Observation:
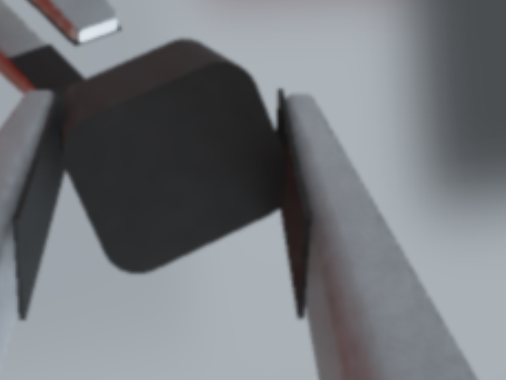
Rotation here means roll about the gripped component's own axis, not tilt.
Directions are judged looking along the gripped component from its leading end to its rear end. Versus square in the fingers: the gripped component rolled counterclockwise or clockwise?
clockwise
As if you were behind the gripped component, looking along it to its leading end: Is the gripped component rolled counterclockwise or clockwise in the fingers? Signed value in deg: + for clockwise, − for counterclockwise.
-24
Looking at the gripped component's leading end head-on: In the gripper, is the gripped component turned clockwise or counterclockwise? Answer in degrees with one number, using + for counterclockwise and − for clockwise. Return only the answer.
-24
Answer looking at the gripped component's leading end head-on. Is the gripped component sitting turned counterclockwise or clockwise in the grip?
clockwise
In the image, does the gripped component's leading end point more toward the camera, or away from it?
away
